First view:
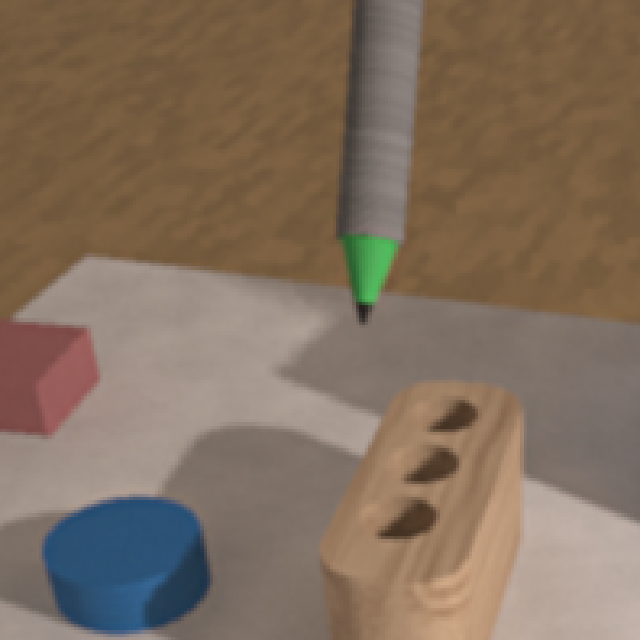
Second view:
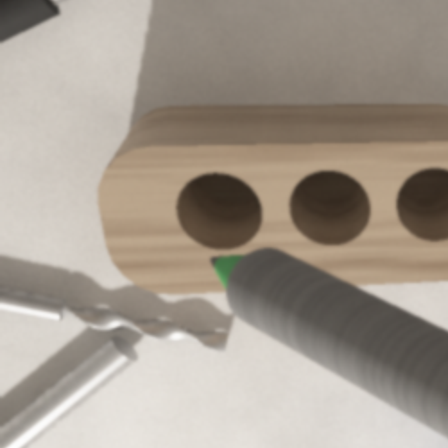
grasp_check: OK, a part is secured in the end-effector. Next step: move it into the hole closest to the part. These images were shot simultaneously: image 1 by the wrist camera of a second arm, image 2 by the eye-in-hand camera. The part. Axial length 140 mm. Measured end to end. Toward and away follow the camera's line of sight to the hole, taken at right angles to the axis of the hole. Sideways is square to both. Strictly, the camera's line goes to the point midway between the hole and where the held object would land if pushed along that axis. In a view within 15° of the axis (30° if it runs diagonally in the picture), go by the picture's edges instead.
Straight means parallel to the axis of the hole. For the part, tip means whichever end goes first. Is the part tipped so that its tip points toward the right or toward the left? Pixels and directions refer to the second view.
Its tip points toward the left.
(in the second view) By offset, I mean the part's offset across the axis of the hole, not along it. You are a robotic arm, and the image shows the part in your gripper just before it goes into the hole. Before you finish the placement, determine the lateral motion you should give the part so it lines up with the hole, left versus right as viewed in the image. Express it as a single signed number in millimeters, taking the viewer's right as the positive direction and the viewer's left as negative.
-1.0 mm
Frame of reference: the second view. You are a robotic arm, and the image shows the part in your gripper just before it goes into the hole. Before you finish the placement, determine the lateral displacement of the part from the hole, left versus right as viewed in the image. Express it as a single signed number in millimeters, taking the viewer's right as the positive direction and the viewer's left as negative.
+1.0 mm
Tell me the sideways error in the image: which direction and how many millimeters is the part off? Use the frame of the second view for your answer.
Right, 1.0 mm
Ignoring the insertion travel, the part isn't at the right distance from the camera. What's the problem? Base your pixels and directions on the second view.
It's too close to the camera.
